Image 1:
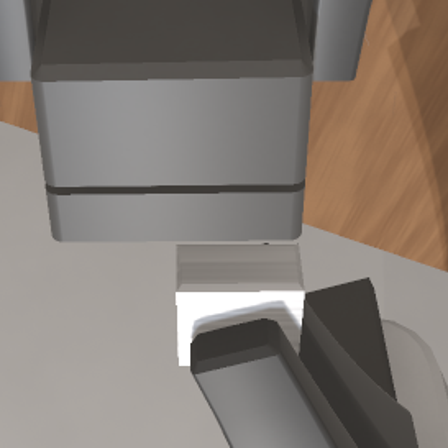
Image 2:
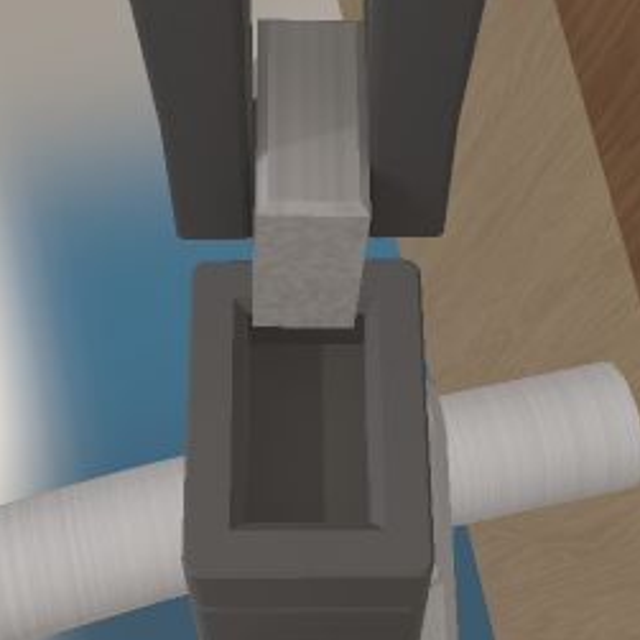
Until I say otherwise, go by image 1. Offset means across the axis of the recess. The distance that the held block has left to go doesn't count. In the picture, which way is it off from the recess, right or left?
right
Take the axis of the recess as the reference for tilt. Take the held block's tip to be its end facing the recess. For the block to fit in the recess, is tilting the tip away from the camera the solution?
Yes
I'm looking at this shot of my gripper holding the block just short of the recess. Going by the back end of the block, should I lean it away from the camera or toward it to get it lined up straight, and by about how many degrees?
Toward the camera, 3°
